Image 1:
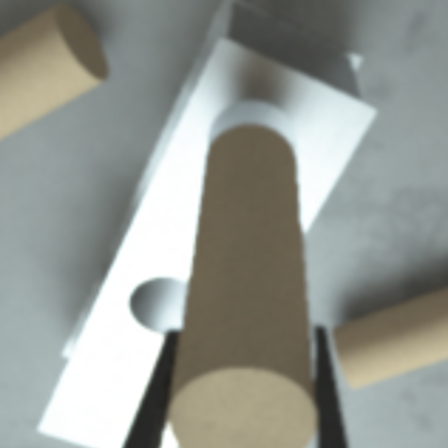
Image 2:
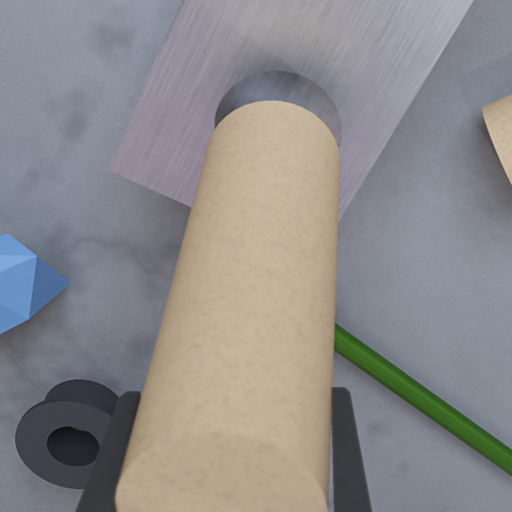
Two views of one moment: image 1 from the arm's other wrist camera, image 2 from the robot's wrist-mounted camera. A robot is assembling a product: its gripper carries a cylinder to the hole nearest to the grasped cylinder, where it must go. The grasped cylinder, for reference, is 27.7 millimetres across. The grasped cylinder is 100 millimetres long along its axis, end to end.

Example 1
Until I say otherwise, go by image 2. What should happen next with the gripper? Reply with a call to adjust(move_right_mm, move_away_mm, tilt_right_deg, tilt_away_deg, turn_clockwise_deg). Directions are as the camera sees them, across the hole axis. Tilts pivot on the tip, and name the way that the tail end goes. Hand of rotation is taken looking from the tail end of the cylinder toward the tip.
adjust(-0.1, 0.0, 0, 0, 0)
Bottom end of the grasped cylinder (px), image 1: (251, 166)
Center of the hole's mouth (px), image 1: (252, 142)
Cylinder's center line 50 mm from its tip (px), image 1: (247, 266)
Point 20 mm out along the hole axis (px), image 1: (251, 174)
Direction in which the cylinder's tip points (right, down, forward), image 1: [-0.04, -0.56, 0.83]
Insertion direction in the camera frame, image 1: [-0.04, -0.56, 0.83]
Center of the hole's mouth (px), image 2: (277, 130)
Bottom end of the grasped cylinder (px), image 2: (273, 162)
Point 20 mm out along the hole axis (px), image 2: (271, 173)
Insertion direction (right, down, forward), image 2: [0.03, -0.54, 0.84]
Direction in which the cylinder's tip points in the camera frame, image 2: [0.03, -0.54, 0.84]
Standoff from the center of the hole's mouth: 15.2 mm
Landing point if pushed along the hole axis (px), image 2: (278, 130)
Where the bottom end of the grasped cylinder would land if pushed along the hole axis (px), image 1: (251, 142)

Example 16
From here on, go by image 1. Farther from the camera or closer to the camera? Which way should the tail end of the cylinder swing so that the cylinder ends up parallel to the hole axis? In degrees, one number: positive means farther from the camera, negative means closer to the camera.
0
